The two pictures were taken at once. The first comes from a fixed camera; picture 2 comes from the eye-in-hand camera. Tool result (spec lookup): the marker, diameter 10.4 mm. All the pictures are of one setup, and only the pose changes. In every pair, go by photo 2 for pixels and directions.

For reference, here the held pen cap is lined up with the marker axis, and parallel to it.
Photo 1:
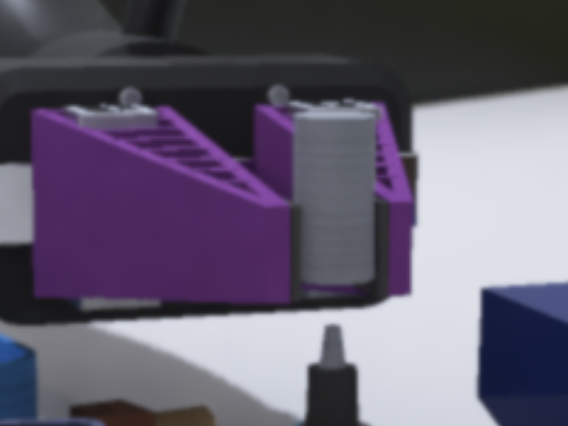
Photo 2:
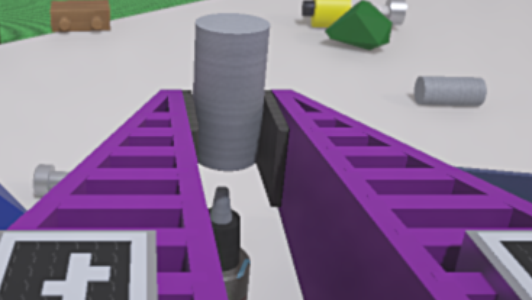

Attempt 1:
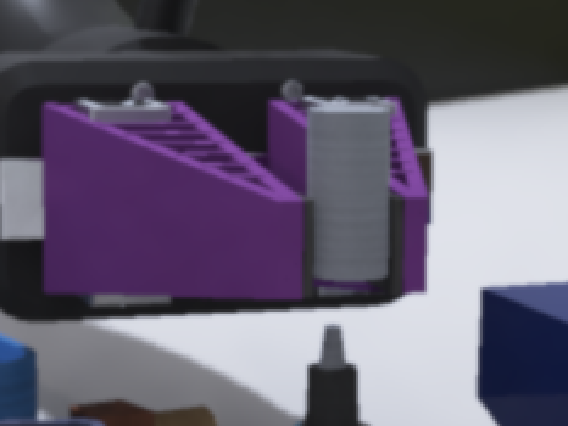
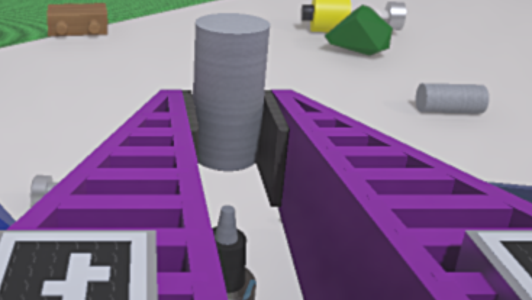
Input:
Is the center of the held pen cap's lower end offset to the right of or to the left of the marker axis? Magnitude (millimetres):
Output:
Left, 2 mm
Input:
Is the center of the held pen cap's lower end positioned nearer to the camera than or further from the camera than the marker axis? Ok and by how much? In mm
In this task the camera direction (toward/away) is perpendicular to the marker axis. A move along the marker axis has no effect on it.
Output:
Further, 5 mm
